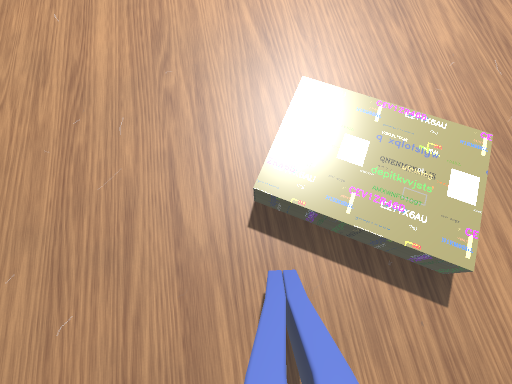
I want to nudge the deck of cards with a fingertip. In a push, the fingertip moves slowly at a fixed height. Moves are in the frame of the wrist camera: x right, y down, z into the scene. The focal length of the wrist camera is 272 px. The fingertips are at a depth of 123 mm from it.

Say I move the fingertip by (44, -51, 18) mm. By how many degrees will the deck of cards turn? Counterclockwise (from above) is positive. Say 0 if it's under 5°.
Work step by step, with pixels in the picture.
The push goes from (282, 285) to (364, 174).
In the picture, it goes mostly up.
The center of mass is at (368, 168).
The push's line passes through the center of mass.
Pushing up, through the center of mass, slides it with almost no turn.
Answer: 0
